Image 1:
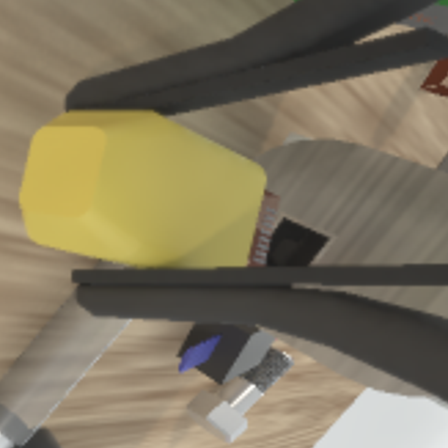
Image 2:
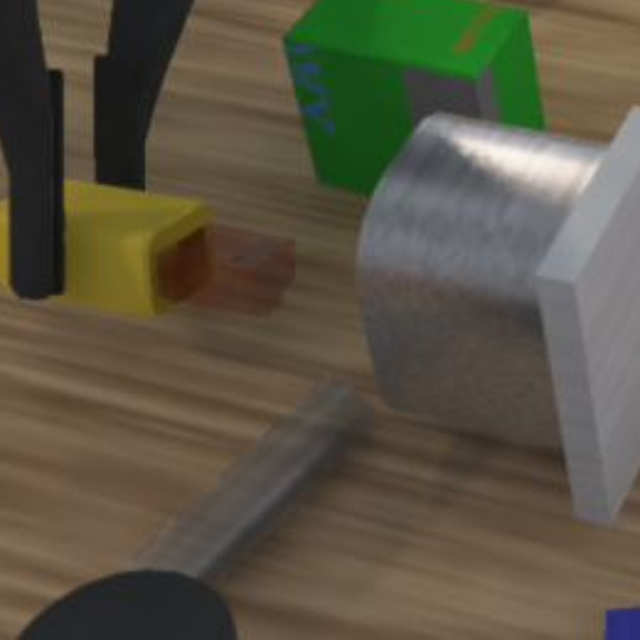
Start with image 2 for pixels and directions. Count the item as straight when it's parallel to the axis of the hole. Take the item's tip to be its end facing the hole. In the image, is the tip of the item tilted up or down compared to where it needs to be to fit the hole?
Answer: up

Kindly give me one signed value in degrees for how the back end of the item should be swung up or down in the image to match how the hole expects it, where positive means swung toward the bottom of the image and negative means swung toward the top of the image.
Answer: -2°

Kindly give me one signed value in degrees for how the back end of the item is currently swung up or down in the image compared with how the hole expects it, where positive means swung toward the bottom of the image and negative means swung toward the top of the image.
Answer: +2°

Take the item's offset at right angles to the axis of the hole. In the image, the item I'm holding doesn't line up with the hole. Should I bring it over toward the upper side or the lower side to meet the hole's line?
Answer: lower

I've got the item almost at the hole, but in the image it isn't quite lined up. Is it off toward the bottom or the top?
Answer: top

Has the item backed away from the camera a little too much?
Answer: Yes

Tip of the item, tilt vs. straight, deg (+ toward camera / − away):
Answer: 3°

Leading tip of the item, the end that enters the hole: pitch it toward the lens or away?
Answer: Away

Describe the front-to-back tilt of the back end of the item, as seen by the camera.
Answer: Leaning away from the camera
